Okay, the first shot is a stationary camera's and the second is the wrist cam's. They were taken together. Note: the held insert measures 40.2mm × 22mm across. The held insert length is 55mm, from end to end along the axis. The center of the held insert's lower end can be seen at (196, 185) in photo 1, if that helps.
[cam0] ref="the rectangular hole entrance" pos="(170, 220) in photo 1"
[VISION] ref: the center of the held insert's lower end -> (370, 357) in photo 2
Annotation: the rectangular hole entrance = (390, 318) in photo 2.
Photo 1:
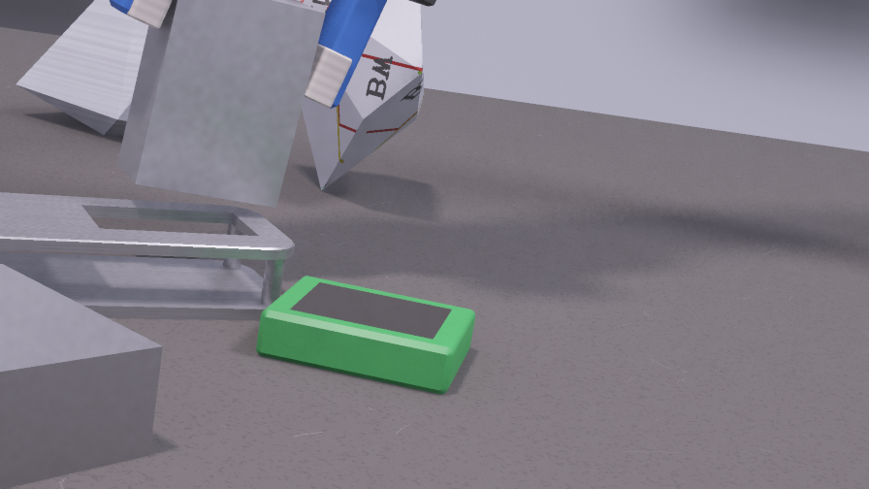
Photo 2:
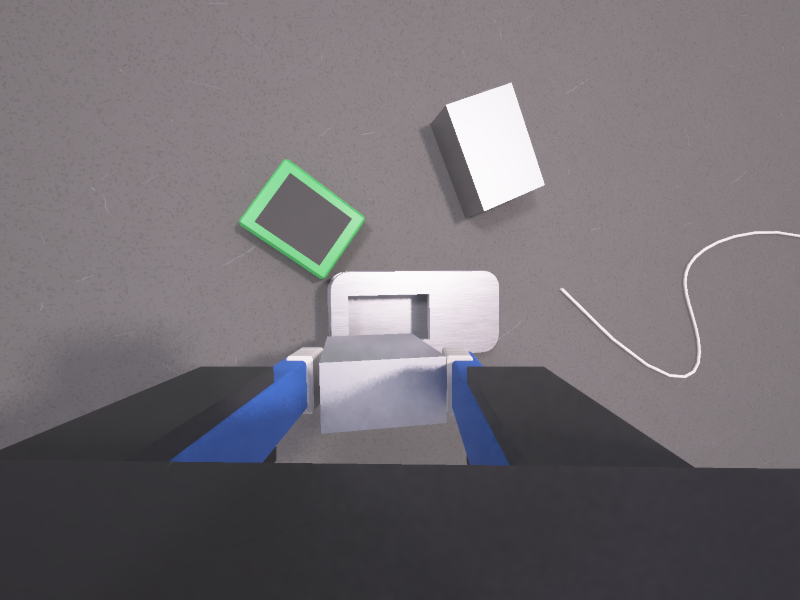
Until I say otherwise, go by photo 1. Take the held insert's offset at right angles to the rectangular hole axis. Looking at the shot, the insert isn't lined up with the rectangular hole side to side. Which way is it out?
Right

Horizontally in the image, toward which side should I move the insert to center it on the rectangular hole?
The left.

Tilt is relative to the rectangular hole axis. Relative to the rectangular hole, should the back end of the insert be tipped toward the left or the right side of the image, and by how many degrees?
Toward the left side, 6 degrees

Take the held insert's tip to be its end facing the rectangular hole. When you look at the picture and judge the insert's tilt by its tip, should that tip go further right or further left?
The tip should go further right.

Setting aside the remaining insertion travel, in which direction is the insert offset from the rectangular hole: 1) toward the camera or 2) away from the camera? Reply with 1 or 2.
2

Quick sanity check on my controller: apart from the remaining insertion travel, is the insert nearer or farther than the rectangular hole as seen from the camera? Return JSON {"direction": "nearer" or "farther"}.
{"direction": "farther"}

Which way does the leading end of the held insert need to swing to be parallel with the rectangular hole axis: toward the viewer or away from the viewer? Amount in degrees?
0°
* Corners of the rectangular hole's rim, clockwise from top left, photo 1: (81, 204), (232, 213), (259, 236), (99, 228)
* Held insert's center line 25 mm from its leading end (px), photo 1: (217, 98)
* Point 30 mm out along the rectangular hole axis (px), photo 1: (183, 108)
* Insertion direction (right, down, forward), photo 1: [-0.16, 0.96, 0.23]
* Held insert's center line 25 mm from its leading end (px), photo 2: (375, 370)
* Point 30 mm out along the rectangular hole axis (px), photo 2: (408, 327)
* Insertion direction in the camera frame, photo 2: [-0.27, -0.06, 0.96]
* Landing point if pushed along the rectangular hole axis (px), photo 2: (368, 354)
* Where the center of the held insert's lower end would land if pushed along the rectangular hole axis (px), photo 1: (194, 206)

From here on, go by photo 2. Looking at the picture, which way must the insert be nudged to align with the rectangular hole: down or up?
Up

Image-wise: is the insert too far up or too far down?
Too far down
